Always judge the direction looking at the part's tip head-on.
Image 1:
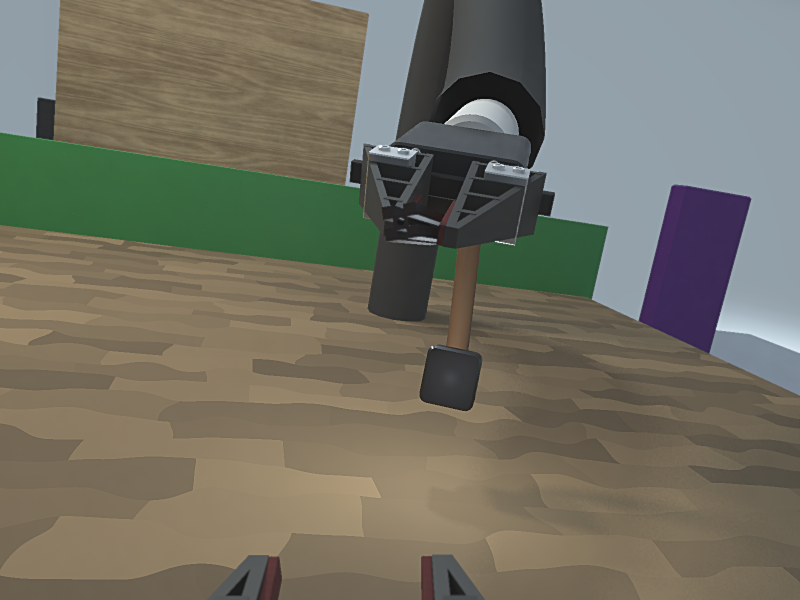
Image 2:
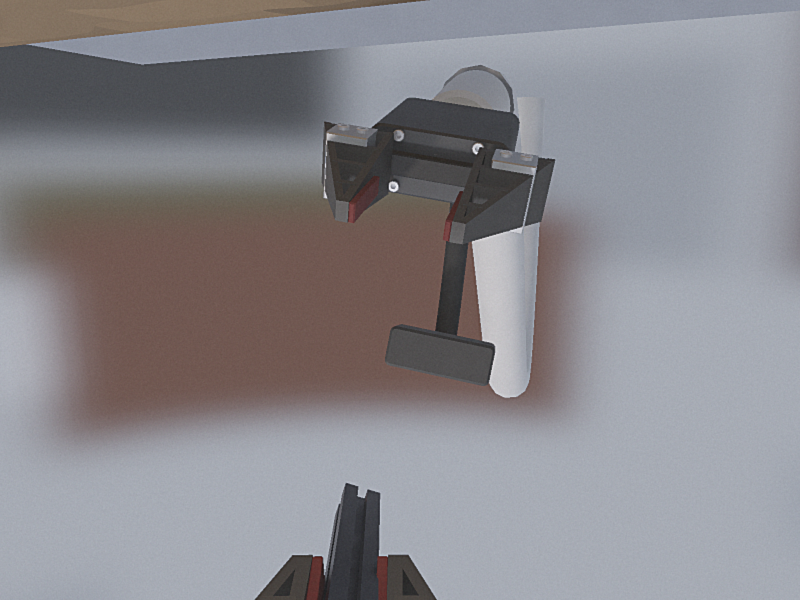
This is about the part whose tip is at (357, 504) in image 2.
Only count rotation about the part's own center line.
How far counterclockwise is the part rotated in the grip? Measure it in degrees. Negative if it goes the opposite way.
+18
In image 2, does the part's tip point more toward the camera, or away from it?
Away
